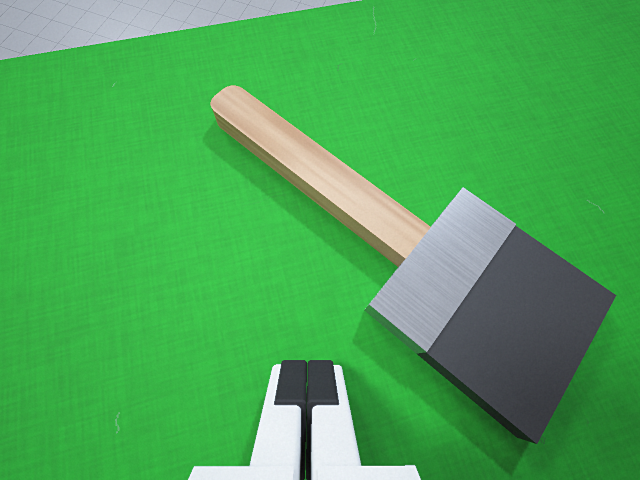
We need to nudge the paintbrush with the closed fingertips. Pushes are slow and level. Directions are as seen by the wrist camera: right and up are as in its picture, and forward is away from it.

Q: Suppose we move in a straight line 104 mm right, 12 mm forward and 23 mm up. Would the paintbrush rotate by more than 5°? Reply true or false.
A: true
